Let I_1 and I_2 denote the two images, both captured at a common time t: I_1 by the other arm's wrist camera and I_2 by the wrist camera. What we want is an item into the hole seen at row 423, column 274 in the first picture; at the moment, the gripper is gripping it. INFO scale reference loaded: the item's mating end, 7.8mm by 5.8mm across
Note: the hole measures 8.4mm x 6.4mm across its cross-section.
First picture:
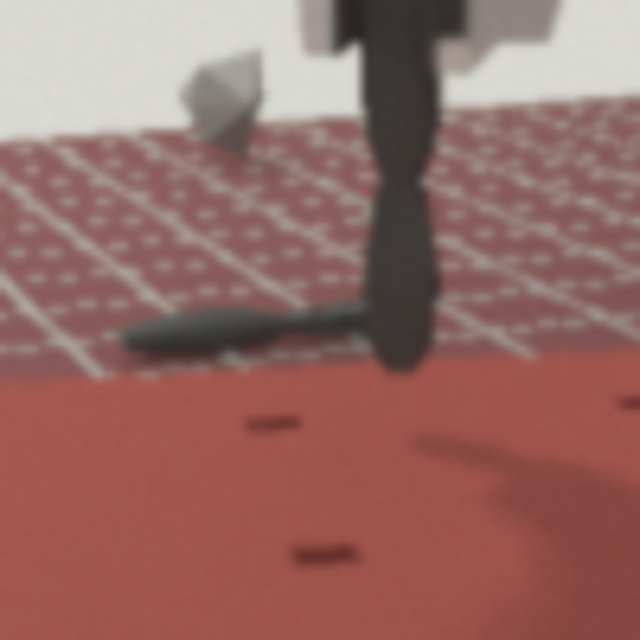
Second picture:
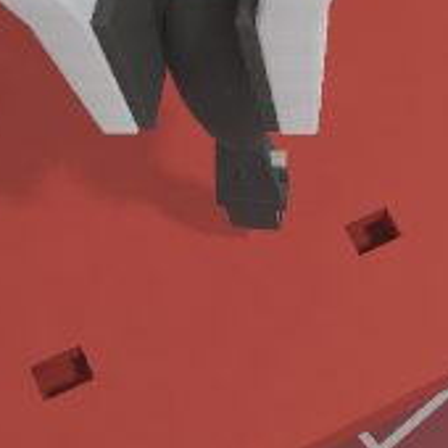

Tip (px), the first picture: (401, 371)
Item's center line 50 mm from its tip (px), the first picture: (401, 25)
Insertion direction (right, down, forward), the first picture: [0.01, 0.96, 0.27]
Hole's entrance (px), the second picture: (372, 230)
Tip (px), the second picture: (260, 221)
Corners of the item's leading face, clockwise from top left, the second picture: (249, 212), (273, 213), (271, 230), (246, 228)
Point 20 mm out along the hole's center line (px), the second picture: (375, 180)
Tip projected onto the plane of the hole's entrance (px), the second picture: (265, 242)
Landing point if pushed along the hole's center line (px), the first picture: (401, 430)

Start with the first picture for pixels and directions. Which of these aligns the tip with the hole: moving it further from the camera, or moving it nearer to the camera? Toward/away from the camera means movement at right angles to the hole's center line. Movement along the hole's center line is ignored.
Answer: Further

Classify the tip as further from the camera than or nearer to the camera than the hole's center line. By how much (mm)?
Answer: Nearer, 3.8 mm

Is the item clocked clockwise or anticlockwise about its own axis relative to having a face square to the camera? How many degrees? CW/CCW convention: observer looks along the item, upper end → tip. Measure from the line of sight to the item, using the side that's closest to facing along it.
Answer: Can't tell exactly from this view: probably between 67° clockwise and 12° clockwise. I'd look again from closer, or from another side.

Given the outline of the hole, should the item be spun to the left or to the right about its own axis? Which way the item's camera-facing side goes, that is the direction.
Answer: Right

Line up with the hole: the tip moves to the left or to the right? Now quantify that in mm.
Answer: Left, 18.7 mm

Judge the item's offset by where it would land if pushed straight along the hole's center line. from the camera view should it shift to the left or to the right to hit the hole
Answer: to the left

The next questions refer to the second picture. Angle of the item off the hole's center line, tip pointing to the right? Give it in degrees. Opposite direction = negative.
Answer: 0
